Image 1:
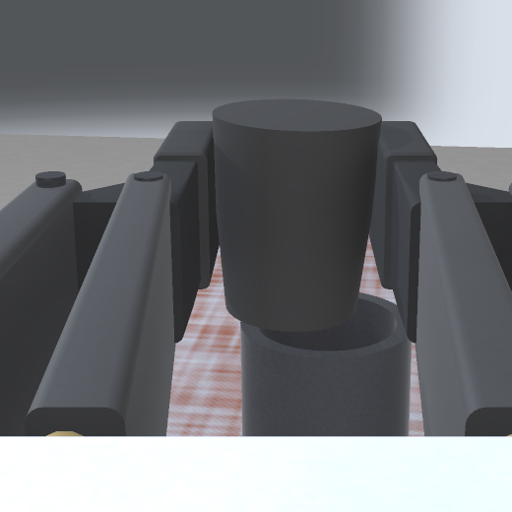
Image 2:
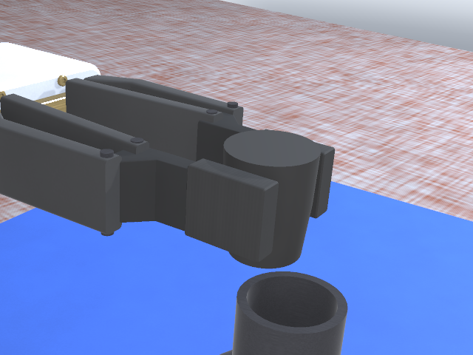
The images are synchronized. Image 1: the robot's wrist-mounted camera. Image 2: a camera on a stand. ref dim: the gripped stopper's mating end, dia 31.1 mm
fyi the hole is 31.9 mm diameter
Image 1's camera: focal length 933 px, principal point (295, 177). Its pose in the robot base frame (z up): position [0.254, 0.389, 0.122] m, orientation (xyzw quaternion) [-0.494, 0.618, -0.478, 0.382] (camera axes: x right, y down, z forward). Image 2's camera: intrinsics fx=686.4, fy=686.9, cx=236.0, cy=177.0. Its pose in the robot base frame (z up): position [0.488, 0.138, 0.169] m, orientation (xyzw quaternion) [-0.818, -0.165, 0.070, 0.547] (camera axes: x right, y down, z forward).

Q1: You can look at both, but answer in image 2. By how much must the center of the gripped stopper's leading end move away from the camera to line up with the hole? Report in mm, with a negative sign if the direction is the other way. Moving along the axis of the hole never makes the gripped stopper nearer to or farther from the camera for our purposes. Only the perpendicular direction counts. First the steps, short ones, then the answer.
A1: Image 2: bottom at (264, 248), hole at (292, 300)
Image 1: bottom at (291, 304), hole at (326, 320)
Let g be the gap along the axis, d the offset away from image 2's camera, and s the offset to the right in image 2
s ≈ -11.7 mm
In image 2 it looks 16.9 mm out along the axis: 0.84 g + 0.54 d + 0.02 s = 16.9
In image 1 it looks -7.3 mm across the axis (right is positive): -0.88 d - 0.48 s = -7.3
Solving: g = 11.0 mm, d = 14.7 mm
Answer: -14.7
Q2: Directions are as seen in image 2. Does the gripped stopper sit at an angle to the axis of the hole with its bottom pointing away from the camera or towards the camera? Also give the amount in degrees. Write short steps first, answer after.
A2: If it were straight, the gripped stopper would be seen about 61° from end-on
It's seen about 60° from end-on
Its rear end leans 61 - 60 = 1° towards the camera, so its bottom points away from the camera
Answer: Away, 1°
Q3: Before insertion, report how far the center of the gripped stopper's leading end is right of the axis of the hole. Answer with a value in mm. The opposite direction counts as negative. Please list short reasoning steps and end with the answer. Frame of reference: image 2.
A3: Bottom at (264, 248), hole at (292, 300)
Gap along the axis ≈ 10.9 mm
Pushed straight in, it lands at (261, 274)
Its miss has a component of 32.6 px left
Scale that way ≈ 2.79 px/mm
Offset = 32.6 / 2.79 = 11.7 mm
Answer: -11.7
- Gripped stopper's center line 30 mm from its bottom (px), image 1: (295, 163)
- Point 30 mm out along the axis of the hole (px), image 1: (327, 192)
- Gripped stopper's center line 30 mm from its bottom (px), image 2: (270, 173)
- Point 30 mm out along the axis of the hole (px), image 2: (300, 223)
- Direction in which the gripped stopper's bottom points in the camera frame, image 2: [-0.05, 0.91, 0.42]
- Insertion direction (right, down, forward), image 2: [-0.07, 0.92, 0.39]
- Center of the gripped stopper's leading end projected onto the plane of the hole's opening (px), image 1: (291, 353)
